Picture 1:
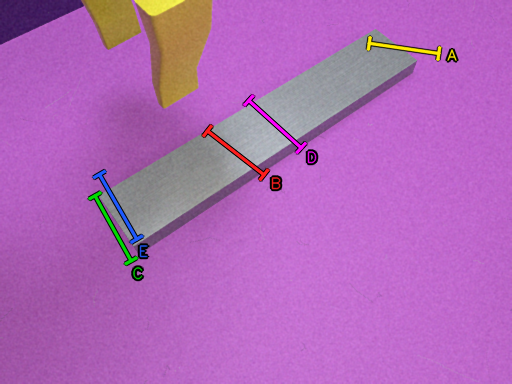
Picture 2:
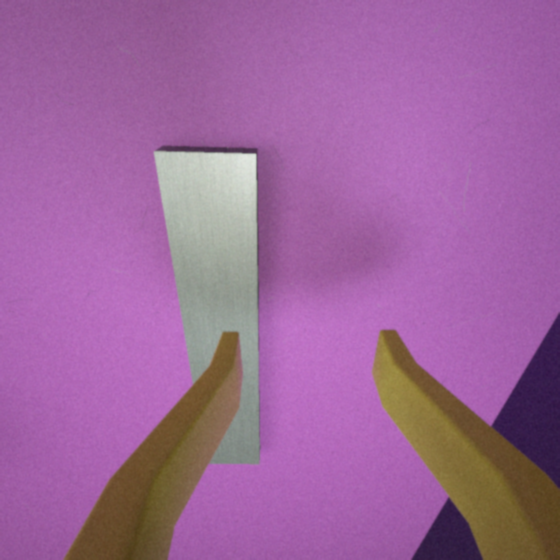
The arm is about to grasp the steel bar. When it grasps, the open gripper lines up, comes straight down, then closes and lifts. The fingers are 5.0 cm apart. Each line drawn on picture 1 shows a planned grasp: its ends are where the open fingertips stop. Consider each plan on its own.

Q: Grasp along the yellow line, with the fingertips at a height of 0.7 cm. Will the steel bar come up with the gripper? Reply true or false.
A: false

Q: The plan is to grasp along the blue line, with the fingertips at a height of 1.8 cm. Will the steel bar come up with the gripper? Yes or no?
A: No
